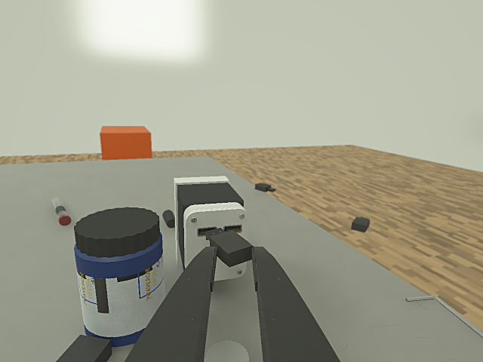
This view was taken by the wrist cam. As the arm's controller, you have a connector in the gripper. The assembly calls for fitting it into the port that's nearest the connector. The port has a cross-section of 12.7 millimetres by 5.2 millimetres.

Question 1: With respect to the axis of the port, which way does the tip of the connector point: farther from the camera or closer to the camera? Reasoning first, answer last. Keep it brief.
Tip at (213, 232)
30 mm back along its center line: (235, 251)
If it were straight, that would be at (222, 253)
The difference has a component of 4.6 px farther from the camera
At about 1.41 px/mm, that's 4.6 / 1.41 = 3.3 mm
Its back end leans asin(3.3 / 30) = 6° that way, so its tip points closer to the camera
Final answer: Closer

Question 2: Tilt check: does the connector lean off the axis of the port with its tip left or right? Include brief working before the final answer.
Tip at (213, 232)
30 mm back along its center line: (235, 251)
If it were straight, that would be at (222, 253)
The difference has a component of 12.9 px right
At about 1.66 px/mm, that's 12.9 / 1.66 = 7.8 mm
Its back end leans asin(7.8 / 30) = 15° that way, so its tip points left
Final answer: Left

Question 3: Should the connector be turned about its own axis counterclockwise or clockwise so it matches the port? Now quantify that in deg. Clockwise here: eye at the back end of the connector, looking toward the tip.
Clockwise, 2°

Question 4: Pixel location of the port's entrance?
(207, 231)

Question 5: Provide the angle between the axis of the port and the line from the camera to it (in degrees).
27°

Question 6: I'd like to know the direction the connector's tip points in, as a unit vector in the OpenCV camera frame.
[-0.54, -0.25, 0.80]

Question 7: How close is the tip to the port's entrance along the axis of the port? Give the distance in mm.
4.8 mm

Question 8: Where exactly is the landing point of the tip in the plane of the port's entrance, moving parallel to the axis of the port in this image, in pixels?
(211, 229)
